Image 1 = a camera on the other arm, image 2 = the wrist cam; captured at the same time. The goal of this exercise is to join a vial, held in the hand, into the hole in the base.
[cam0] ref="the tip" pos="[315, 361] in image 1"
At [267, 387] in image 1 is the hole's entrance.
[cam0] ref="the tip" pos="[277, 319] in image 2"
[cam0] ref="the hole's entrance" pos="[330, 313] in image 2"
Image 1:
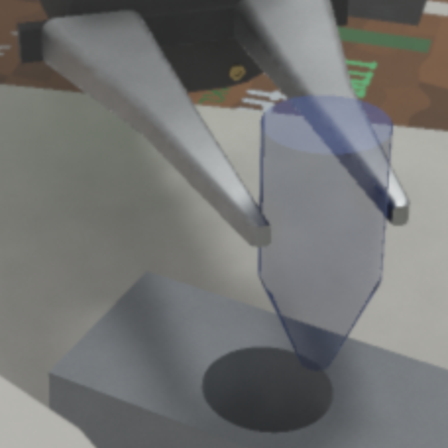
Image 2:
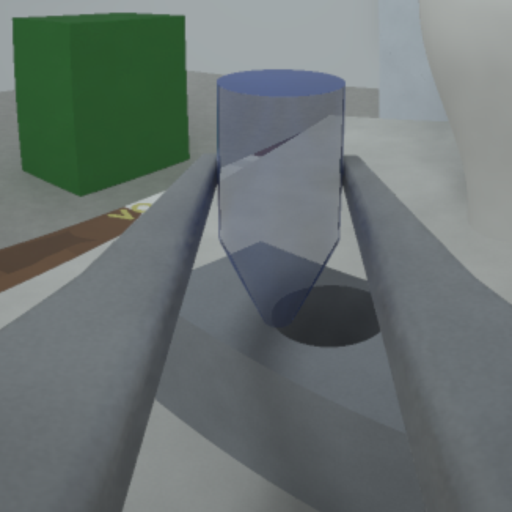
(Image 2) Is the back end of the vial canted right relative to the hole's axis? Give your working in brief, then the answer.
Tip at [277, 319]
50 mm back along its center line: [280, 143]
If it were straight, that would be at [274, 141]
The difference has a component of 5.9 px right
At about 4.35 px/mm, that's 5.9 / 4.35 = 1.4 mm
Its back end leans asin(1.4 / 50) = 2° that way, so its tip points left
=> yes
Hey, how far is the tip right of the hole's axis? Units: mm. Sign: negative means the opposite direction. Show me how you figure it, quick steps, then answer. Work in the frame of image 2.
Tip at [277, 319], hole at [330, 313]
Gap along the axis ≈ 1.7 mm
Pushed straight in, it lands at [278, 324]
Its miss has a component of 52.2 px left
Scale that way ≈ 3.85 px/mm
Offset = 52.2 / 3.85 = 13.6 mm
=> -13.6
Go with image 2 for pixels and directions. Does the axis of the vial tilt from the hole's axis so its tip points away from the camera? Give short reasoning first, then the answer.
Tip at [277, 319]
50 mm back along its center line: [280, 143]
If it were straight, that would be at [274, 141]
The difference has a component of 2.0 px toward the camera
At about 1.24 px/mm, that's 2.0 / 1.24 = 1.6 mm
Its back end leans asin(1.6 / 50) = 2° that way, so its tip points away from the camera
=> yes
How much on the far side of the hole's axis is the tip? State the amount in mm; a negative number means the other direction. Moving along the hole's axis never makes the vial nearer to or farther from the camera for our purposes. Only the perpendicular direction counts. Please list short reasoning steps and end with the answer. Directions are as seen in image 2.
Image 2: tip at [277, 319], hole at [330, 313]
Image 1: tip at [315, 361], hole at [267, 387]
Let g be the gap along the axis, d the offset away from image 2's camera, and s the offset to the right in image 2
s ≈ -13.5 mm
In image 2 it looks -1.9 mm out along the axis: 0.83 g + 0.56 d + 0.03 s = -1.9
In image 1 it looks 7.2 mm out along the axis: 0.77 g - 0.6 d - 0.21 s = 7.2
Solving: g = 1.7 mm, d = -5.1 mm
=> -5.1
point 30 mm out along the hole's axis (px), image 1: [274, 284]
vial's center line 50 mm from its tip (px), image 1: [323, 181]
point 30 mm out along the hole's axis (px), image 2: [331, 216]
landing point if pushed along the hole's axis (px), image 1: [314, 367]
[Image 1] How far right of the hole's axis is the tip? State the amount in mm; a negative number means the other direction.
10.9
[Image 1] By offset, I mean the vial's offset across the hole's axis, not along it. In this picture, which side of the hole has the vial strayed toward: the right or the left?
It has strayed toward the right.
